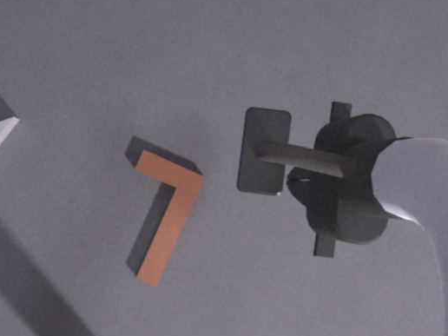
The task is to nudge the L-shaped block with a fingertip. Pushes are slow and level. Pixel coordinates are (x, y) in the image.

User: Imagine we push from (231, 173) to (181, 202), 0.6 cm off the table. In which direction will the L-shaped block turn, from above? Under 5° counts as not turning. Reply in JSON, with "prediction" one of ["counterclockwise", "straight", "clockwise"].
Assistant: {"prediction": "counterclockwise"}
